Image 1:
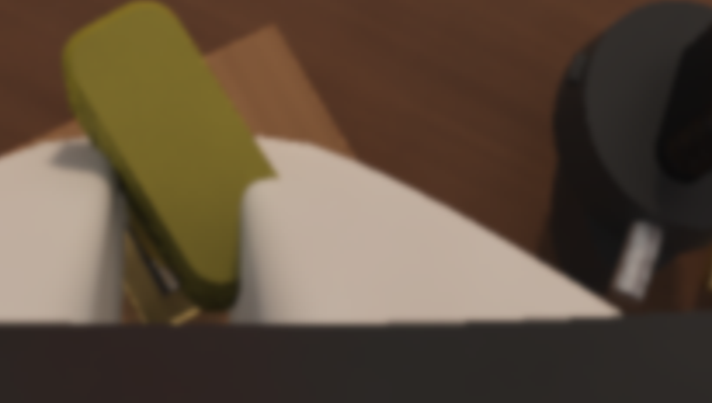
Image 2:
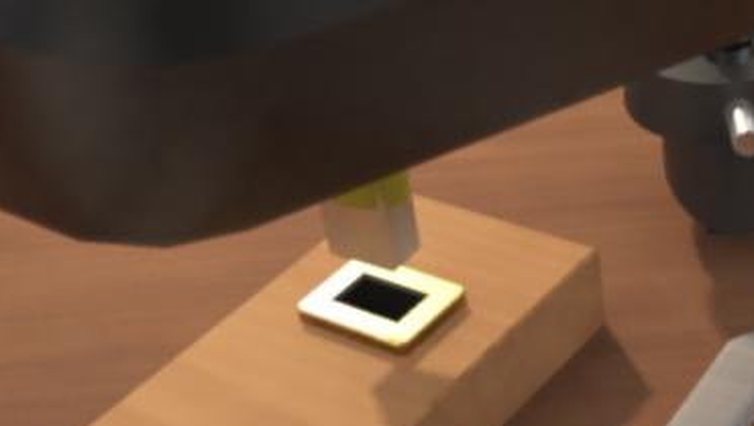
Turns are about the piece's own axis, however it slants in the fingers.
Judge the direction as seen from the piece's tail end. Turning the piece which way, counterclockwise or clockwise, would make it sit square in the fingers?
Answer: clockwise
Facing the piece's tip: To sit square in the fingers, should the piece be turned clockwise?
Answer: no
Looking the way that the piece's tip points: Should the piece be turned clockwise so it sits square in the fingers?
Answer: yes
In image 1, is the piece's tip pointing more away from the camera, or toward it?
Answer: away
